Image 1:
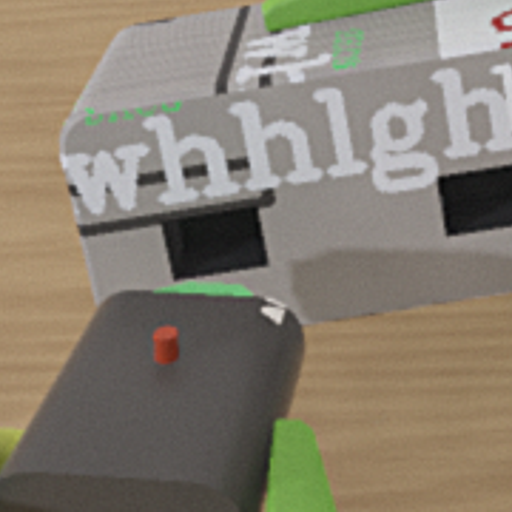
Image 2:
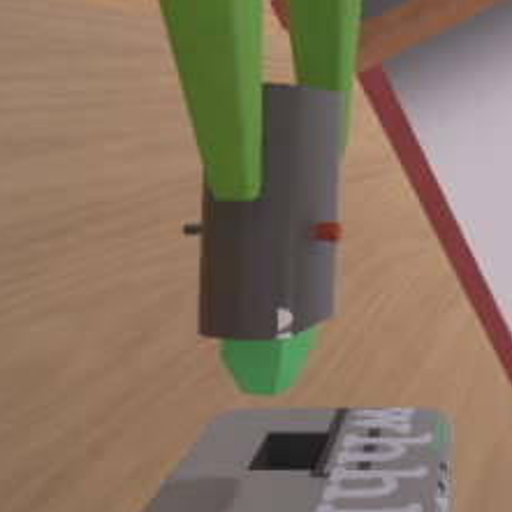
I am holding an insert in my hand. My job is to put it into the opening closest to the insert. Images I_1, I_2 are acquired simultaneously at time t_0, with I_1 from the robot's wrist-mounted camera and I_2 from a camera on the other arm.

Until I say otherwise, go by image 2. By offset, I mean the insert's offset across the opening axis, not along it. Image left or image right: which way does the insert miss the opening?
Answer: Image left
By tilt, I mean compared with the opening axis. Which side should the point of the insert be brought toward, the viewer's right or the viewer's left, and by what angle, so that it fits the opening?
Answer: The viewer's right, 2.9°
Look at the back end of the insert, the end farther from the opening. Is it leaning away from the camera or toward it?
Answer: Away
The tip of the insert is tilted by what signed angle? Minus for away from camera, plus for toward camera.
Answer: +5.6°
